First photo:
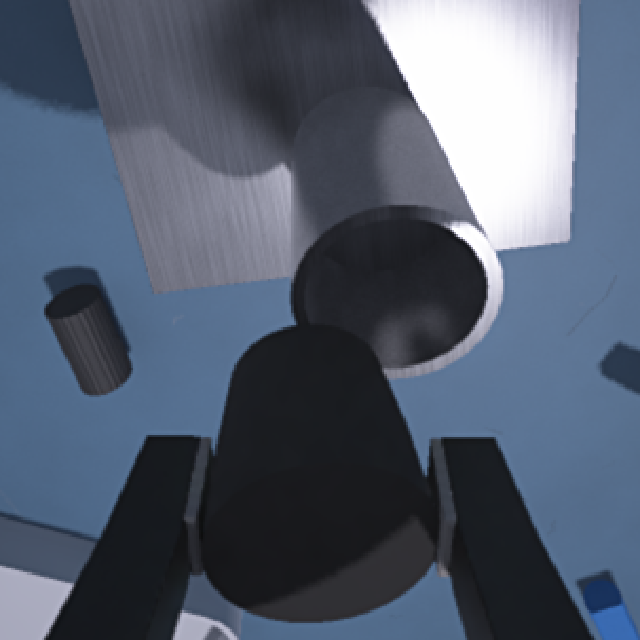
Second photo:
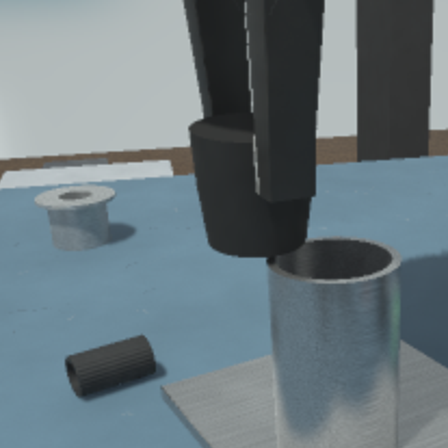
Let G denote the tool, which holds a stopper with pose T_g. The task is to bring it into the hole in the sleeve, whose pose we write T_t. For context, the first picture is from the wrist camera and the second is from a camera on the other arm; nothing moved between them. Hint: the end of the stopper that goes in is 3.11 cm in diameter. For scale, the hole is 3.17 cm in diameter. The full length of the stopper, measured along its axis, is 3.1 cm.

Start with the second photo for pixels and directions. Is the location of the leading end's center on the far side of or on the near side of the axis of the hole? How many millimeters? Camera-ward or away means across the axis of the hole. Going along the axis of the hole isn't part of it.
far side, 8.7 mm

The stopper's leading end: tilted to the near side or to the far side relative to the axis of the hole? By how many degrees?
far side, 3°

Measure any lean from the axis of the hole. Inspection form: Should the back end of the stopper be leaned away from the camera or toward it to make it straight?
The back end should be leaned 3° away from the camera.

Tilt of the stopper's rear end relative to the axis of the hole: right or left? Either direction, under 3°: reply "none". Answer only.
none

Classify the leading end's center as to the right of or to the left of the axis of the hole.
left
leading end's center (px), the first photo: (307, 385)
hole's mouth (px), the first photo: (396, 297)
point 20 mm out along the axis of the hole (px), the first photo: (415, 380)
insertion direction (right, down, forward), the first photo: [-0.03, -0.44, 0.90]
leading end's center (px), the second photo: (257, 238)
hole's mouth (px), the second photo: (334, 258)
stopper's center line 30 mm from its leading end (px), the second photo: (253, 130)
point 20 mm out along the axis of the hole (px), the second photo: (332, 185)
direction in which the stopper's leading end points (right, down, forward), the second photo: [-0.01, 0.89, 0.46]
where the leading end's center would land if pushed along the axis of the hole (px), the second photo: (258, 250)
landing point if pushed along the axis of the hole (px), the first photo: (306, 372)

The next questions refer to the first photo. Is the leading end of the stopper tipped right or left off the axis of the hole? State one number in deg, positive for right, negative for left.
-3

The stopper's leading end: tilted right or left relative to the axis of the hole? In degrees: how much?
left, 3°
